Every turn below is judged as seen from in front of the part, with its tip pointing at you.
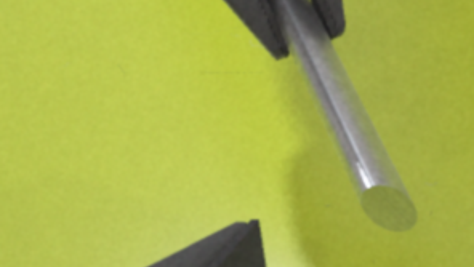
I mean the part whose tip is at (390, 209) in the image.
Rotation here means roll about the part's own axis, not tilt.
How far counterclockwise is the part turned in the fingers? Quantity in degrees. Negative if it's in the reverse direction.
15.4
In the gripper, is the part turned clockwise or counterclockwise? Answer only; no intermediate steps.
Counterclockwise
